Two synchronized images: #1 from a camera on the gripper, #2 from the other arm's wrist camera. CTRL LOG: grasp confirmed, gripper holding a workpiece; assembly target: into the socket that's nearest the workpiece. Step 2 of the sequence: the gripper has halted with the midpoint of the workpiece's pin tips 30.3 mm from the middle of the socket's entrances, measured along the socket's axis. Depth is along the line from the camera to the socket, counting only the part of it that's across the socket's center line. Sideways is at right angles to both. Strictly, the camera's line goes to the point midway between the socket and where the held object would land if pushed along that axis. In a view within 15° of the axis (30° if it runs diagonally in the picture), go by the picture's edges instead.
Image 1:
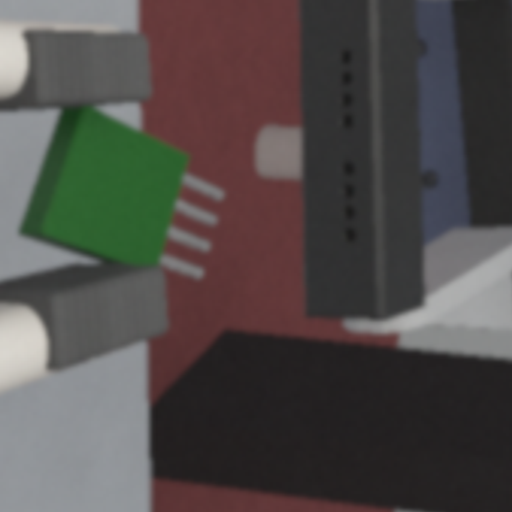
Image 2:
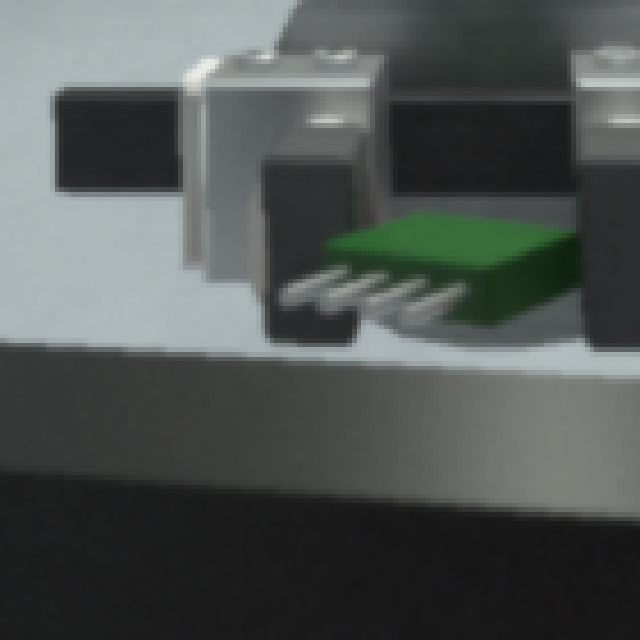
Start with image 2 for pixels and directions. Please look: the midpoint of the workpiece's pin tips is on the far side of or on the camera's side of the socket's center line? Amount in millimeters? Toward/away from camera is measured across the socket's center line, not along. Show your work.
Image 2: tip at (345, 307), socket at (286, 450)
Image 1: tip at (209, 233), socket at (348, 201)
Let g be the gap along the axis, d the offset away from image 2's camera, and s the offset to the right in image 2
s ≈ -0.8 mm
In image 2 it looks 10.4 mm out along the axis: 0.47 g - 0.88 d - 0.01 s = 10.4
In image 1 it looks 18.2 mm out along the axis: 0.49 g + 0.78 d + 0.38 s = 18.2
Solving: g = 30.6 mm, d = 4.5 mm
Final answer: Far side, 4.5 mm
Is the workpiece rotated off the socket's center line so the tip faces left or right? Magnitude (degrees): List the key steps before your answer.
Tip at (345, 307)
20 mm back along its center line: (475, 257)
If it were straight, that would be at (392, 216)
The difference has a component of 92.2 px right
At about 12.33 px/mm, that's 92.2 / 12.33 = 7.5 mm
Its back end leans asin(7.5 / 20) = 22° that way, so its tip points left
Final answer: Left, 22°
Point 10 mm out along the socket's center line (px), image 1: (315, 204)
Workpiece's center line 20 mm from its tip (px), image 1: (86, 182)
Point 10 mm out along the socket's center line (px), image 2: (323, 376)
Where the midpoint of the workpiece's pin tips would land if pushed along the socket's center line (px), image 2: (240, 510)
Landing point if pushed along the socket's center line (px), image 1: (329, 220)
